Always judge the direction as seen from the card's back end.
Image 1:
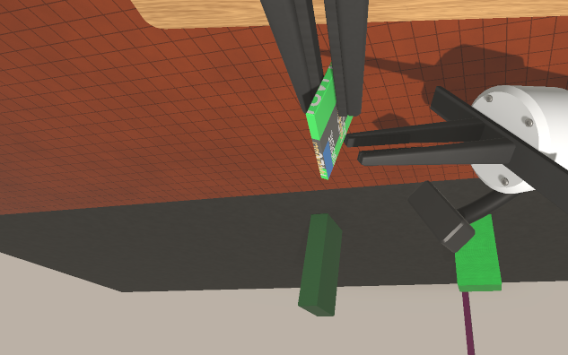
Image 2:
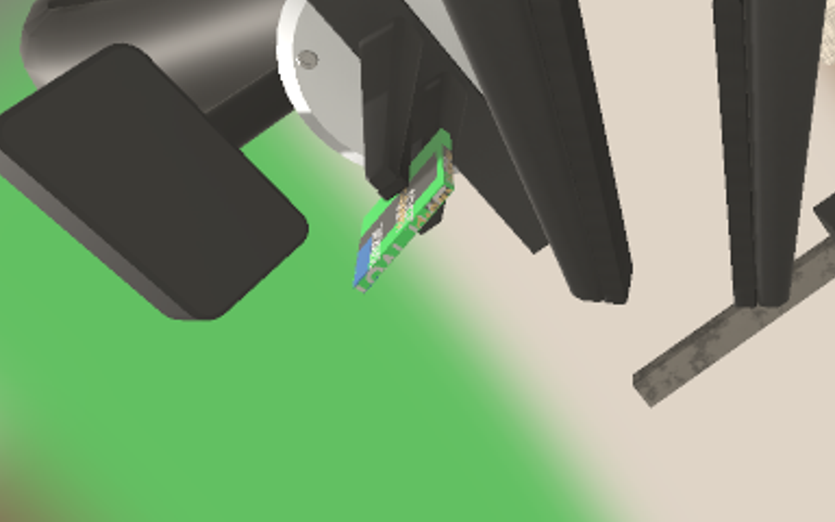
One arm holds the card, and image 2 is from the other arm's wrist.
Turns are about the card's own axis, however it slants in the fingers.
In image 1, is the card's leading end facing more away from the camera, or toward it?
Away
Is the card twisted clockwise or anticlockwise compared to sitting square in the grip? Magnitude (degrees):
14° clockwise
